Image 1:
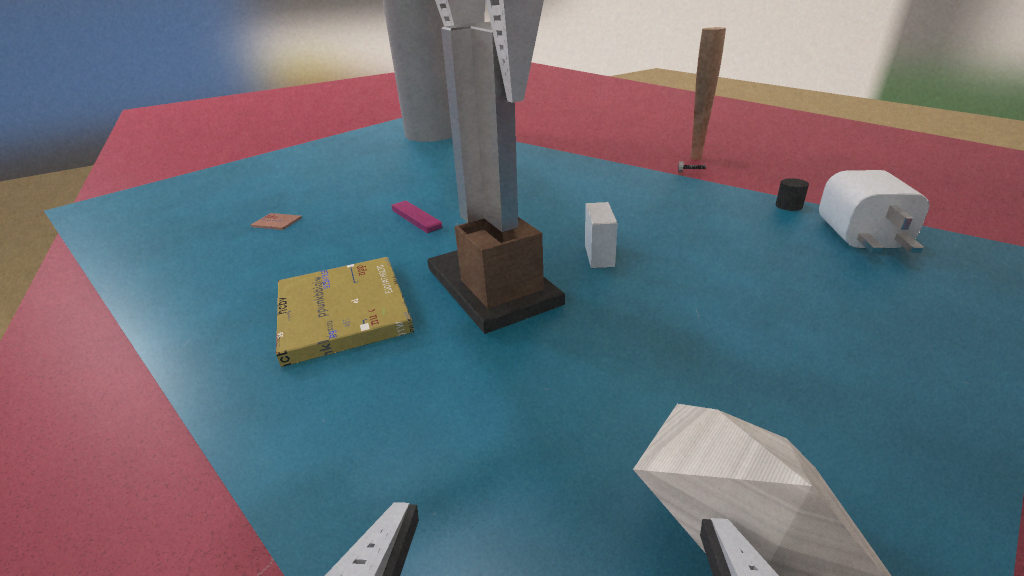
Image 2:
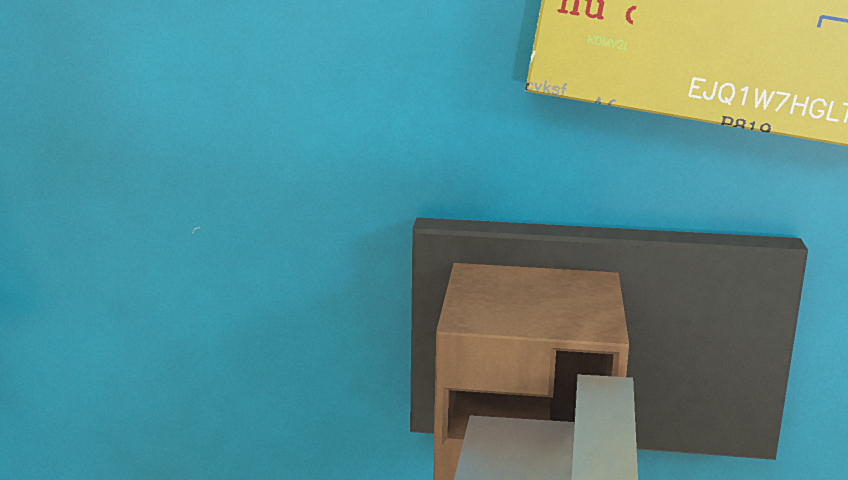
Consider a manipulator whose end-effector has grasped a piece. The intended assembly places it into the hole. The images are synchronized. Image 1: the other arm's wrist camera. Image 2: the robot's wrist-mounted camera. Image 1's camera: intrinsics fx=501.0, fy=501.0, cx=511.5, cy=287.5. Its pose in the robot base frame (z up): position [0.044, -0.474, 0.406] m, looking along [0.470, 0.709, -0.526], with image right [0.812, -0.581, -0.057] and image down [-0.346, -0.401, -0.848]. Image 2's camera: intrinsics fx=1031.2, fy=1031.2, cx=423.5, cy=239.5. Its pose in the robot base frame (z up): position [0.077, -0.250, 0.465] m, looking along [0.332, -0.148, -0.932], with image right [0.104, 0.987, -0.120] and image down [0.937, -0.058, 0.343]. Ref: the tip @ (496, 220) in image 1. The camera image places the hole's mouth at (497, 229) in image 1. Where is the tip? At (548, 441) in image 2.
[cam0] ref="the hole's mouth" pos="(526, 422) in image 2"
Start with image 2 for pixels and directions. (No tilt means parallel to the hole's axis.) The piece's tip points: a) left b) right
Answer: b
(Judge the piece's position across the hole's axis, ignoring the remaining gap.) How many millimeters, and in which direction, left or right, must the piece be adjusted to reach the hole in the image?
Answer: 4.3 mm, left
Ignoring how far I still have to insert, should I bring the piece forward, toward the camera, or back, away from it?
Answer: I should bring it forward.
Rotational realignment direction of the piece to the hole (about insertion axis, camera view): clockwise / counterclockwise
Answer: clockwise
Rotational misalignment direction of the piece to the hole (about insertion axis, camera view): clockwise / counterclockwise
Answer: counterclockwise
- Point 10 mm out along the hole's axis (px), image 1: (495, 212)
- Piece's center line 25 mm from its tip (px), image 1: (494, 177)
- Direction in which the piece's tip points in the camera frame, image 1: [0.03, 0.83, 0.56]
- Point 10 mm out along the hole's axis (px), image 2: (525, 450)
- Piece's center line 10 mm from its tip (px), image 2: (545, 470)
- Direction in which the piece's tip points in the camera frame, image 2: [0.16, -0.34, 0.93]
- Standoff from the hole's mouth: 2.9 mm
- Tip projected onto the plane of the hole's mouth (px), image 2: (548, 434)
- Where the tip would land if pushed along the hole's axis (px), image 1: (496, 225)
